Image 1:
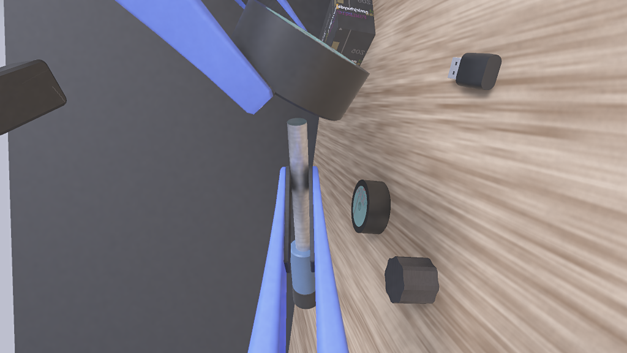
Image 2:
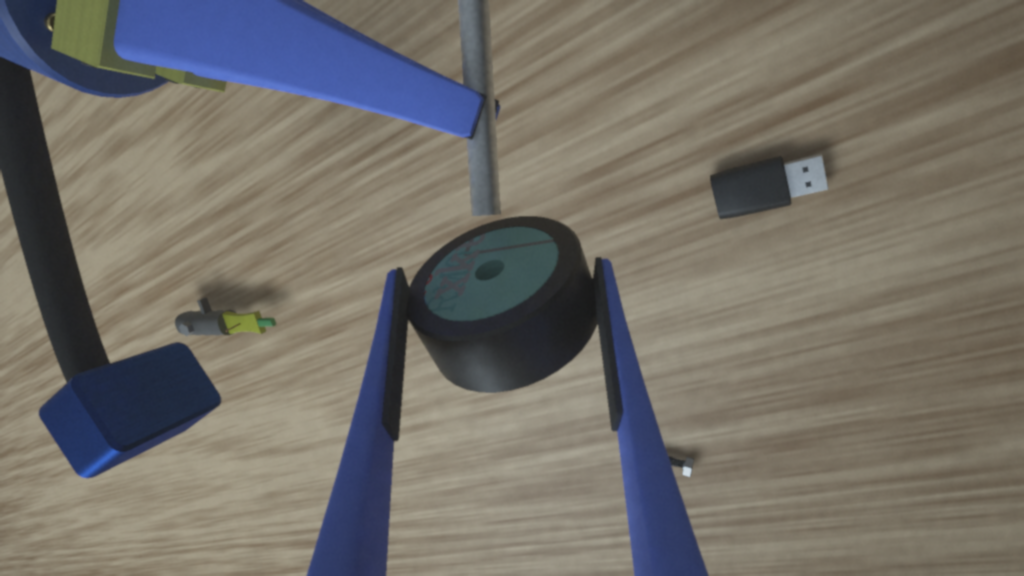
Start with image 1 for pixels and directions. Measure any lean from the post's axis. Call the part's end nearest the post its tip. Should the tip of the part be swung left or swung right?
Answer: It should be swung right.
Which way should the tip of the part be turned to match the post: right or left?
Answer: Right
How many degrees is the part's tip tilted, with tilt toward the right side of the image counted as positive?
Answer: -33°
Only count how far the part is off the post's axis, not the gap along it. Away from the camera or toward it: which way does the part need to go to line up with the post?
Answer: toward
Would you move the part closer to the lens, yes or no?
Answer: Yes
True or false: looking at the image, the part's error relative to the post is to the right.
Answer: False
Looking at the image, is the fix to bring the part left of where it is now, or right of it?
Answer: The fix is to bring it right.
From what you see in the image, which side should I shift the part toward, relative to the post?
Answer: The right
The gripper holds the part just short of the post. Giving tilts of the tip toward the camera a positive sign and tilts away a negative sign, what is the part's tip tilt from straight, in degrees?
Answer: +6°
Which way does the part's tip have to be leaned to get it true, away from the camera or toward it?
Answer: Away
